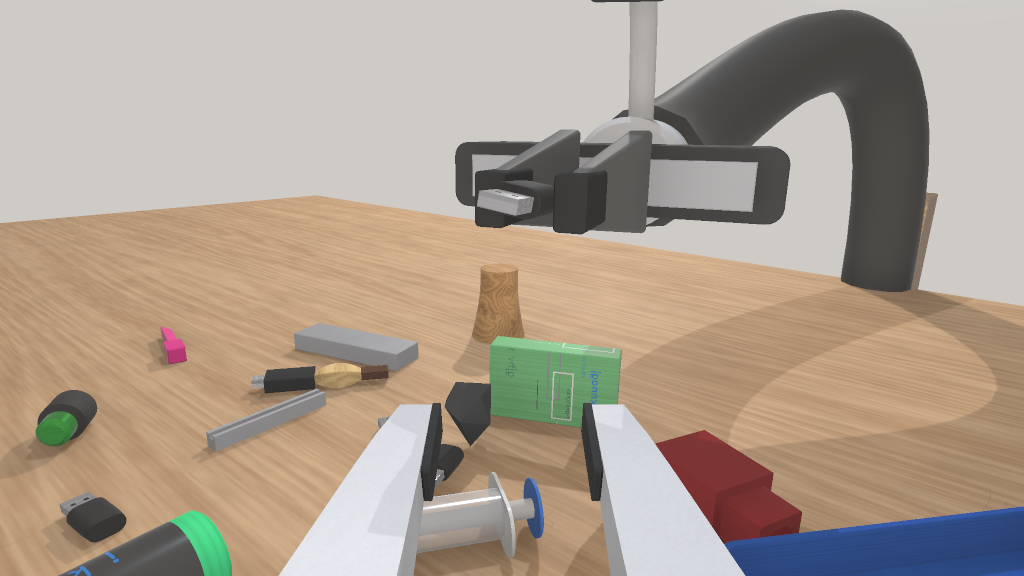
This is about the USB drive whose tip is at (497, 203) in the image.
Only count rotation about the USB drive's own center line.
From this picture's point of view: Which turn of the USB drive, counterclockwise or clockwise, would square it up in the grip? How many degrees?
counterclockwise, 9°
